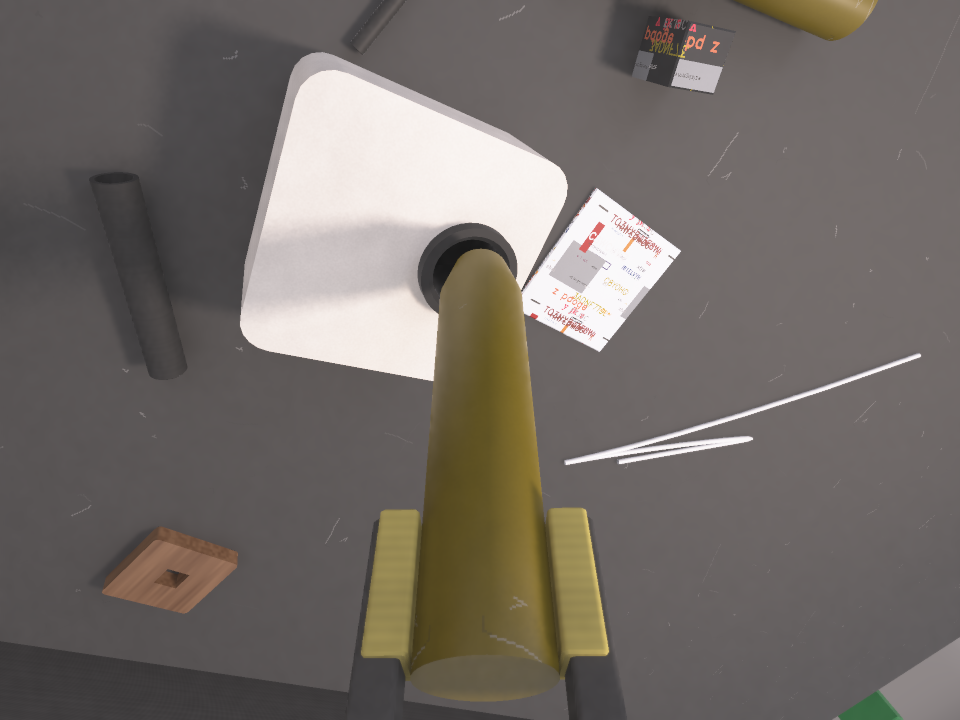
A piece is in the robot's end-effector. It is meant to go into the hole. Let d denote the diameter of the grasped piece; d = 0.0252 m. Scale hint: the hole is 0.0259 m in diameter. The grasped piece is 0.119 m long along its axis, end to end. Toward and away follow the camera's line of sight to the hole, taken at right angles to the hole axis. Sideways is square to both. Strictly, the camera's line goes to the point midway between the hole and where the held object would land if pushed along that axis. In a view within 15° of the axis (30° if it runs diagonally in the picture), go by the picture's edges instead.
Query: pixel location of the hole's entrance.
(470, 276)

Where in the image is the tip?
(480, 271)

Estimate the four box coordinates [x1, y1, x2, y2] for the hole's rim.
[434, 241, 505, 309]

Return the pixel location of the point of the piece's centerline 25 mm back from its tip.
(481, 321)

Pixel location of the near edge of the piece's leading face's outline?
(467, 251)

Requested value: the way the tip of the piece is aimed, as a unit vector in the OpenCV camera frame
[-0.01, -0.69, 0.72]

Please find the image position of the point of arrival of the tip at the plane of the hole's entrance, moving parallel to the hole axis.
(471, 258)

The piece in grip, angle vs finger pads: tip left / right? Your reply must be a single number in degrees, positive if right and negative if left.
0

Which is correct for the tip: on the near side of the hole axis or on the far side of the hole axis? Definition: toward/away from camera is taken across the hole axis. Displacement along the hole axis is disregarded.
Near side

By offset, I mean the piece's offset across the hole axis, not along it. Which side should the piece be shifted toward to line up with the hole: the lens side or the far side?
the far side
